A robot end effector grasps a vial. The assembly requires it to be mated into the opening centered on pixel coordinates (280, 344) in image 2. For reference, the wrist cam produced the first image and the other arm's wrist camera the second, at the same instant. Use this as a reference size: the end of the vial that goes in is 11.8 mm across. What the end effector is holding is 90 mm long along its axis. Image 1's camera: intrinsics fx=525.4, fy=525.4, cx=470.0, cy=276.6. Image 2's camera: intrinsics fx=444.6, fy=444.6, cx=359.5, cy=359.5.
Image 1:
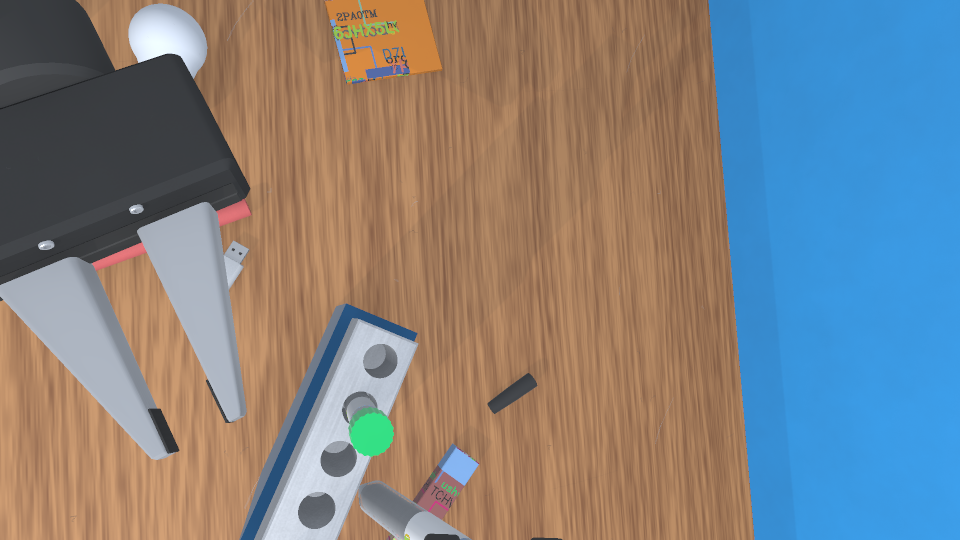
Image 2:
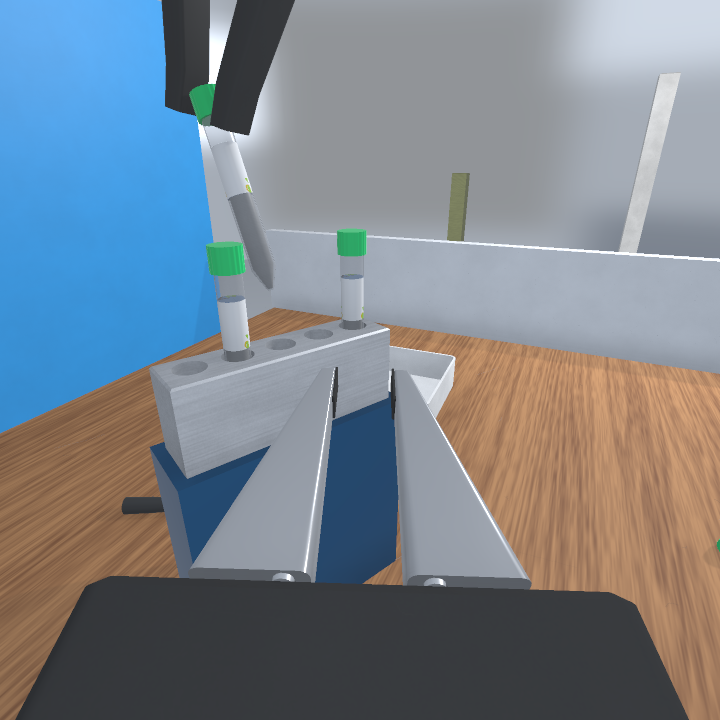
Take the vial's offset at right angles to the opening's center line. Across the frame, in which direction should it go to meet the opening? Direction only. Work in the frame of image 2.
right
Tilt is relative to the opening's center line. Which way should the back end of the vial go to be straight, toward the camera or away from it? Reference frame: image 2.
Toward the camera, by 14.2°.
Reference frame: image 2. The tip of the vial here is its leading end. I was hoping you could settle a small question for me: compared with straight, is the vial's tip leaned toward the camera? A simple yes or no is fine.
Yes
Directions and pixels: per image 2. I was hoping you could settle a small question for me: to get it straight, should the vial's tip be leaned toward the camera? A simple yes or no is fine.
No
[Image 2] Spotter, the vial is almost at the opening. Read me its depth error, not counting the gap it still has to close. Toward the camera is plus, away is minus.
-8.8 mm
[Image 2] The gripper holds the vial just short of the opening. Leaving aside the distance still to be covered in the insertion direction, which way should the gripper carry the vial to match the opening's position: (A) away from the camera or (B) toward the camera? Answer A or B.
B
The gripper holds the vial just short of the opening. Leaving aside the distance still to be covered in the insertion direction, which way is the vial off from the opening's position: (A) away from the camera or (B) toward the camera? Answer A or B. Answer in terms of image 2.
A
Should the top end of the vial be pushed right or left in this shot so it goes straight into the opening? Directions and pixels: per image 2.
Right.
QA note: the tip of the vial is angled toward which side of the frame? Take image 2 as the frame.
Right
